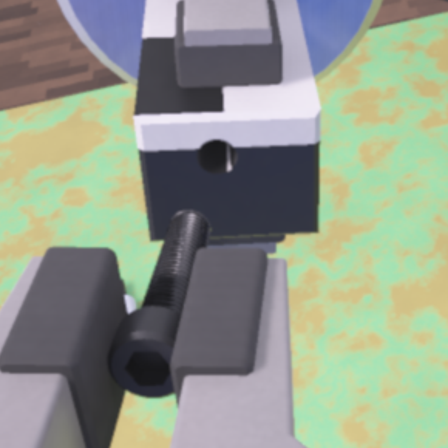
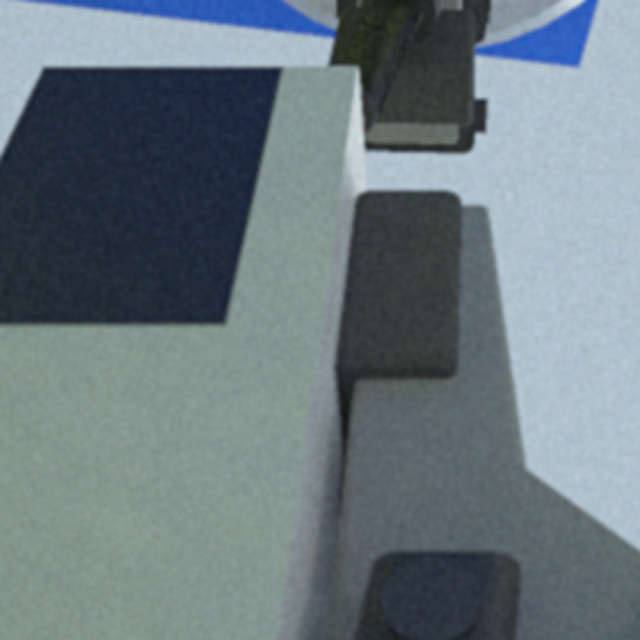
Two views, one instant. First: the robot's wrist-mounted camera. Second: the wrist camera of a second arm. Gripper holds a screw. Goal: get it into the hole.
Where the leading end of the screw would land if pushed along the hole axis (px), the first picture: [190, 139]
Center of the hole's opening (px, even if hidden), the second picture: [285, 230]
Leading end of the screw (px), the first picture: [190, 227]
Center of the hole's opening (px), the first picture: [217, 156]
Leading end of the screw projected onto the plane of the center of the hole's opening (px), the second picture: [326, 265]

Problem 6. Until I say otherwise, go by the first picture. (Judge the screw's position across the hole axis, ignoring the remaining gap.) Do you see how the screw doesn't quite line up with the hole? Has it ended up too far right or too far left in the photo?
It's ended up too far left.

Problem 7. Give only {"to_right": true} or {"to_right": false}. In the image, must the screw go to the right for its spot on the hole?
{"to_right": true}

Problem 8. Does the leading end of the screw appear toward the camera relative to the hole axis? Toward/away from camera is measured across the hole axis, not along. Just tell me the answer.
Yes

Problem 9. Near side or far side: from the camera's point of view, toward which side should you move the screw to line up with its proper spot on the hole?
Far side

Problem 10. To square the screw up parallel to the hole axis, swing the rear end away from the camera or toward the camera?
Away

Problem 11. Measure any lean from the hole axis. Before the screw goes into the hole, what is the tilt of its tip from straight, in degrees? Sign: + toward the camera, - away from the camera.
-7°
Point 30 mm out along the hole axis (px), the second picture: [323, 24]
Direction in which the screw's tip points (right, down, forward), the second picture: [-0.13, 0.54, -0.83]
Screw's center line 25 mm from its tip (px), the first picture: [153, 350]

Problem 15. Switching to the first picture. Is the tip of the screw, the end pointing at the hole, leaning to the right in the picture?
Yes

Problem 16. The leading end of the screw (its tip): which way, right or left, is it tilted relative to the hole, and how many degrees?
Right, 7°
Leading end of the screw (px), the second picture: [349, 112]
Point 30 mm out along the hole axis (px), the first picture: [221, 293]
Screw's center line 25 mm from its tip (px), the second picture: [401, 4]

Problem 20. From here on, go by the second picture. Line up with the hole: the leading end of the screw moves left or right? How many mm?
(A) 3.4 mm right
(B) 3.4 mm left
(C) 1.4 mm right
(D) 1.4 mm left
B
